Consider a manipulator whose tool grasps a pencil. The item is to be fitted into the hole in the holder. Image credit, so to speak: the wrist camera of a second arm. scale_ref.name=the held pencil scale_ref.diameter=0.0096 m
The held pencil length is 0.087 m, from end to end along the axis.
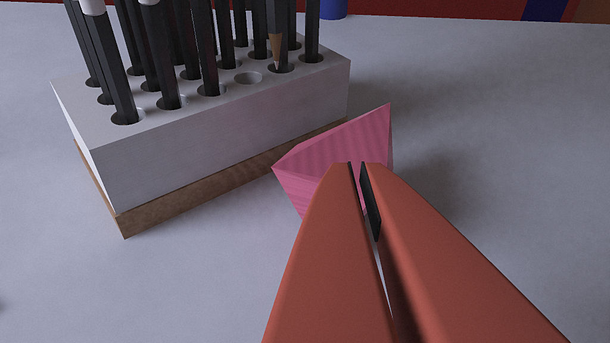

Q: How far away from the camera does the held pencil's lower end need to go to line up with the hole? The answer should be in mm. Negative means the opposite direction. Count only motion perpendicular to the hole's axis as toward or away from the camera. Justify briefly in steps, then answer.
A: Lower end at (277, 69), hole at (248, 77)
Gap along the axis ≈ 6.2 mm
Pushed straight in, it lands at (277, 79)
Its miss has a component of 2.5 px nearer to the camera
Scale that way ≈ 0.78 px/mm
Offset = 2.5 / 0.78 = 3.2 mm
=> 3.2
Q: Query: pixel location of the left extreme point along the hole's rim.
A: (234, 78)
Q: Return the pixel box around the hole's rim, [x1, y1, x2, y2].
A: [234, 71, 262, 84]
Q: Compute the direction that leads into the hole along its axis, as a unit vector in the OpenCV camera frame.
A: [-0.01, 0.76, 0.65]
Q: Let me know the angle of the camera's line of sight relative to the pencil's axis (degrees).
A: 64°
